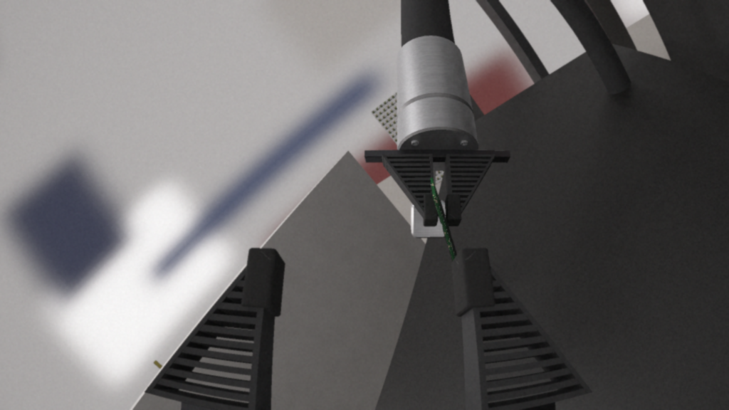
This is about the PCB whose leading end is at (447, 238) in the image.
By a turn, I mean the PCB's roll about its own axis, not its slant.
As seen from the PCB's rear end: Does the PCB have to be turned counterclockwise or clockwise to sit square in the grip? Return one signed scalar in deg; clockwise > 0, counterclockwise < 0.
-19
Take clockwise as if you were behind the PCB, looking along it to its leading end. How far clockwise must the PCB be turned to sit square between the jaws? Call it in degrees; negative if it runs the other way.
-19
